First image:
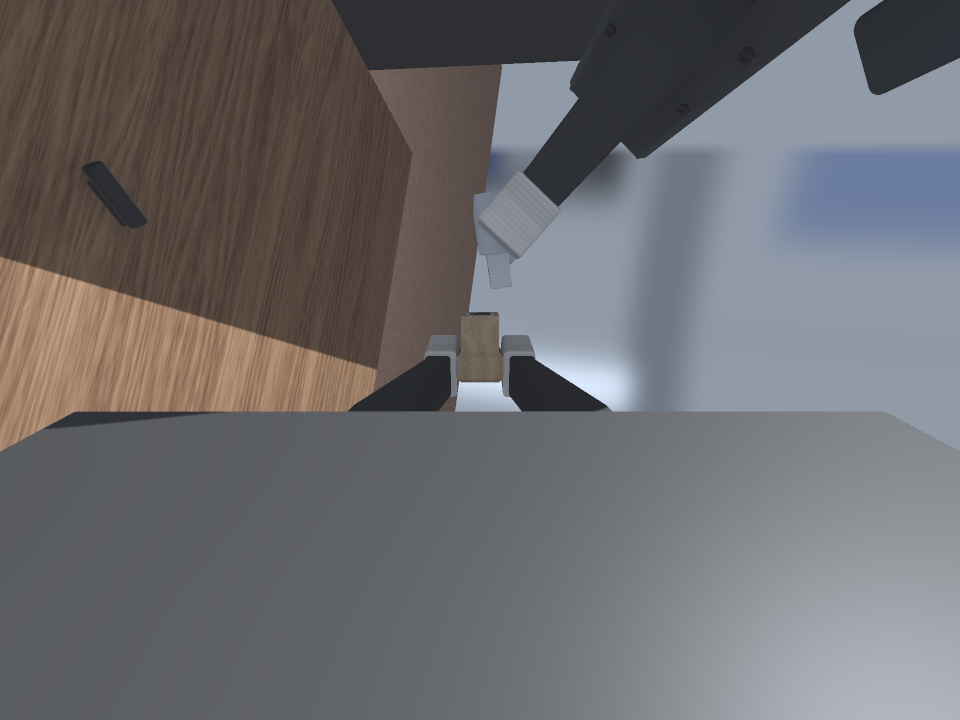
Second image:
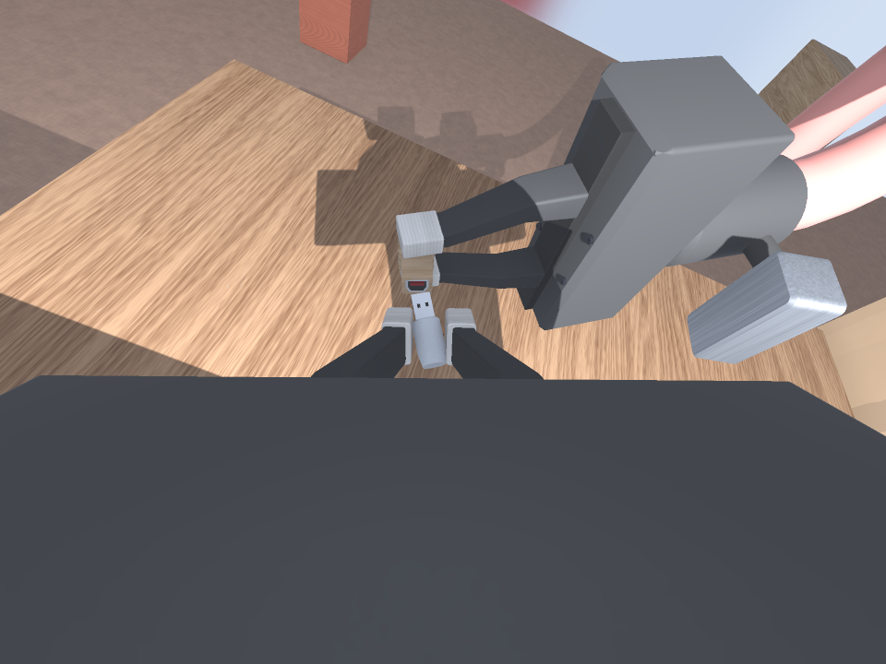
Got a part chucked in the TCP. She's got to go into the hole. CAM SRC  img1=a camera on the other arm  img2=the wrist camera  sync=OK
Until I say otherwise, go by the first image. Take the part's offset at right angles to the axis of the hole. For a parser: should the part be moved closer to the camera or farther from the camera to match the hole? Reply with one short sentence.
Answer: It should be moved farther from the camera.

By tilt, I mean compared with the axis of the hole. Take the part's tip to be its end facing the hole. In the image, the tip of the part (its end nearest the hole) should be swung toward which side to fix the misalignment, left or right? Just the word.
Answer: left

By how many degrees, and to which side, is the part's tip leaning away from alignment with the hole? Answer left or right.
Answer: 8 degrees, right

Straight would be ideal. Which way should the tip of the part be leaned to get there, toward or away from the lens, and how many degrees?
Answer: Toward the lens, 10°

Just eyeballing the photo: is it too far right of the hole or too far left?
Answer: It's too far right.
